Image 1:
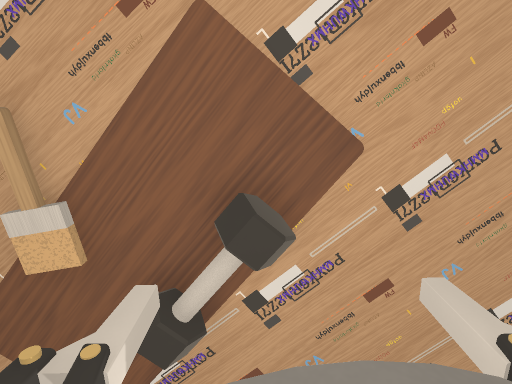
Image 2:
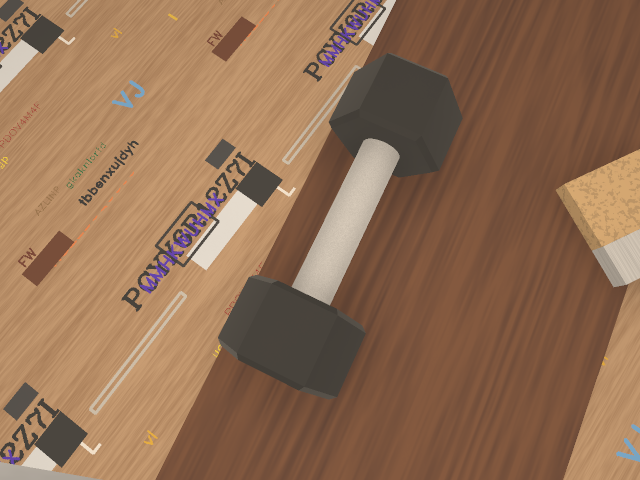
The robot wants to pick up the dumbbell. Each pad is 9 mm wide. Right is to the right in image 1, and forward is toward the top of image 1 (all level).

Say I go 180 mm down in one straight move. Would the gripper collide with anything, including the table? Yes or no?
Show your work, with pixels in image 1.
Path of the gripper's tip: (289, 292) to (269, 181)
Height above the table: 210 mm to 30 mm
Nothing is in the way.
Answer: No
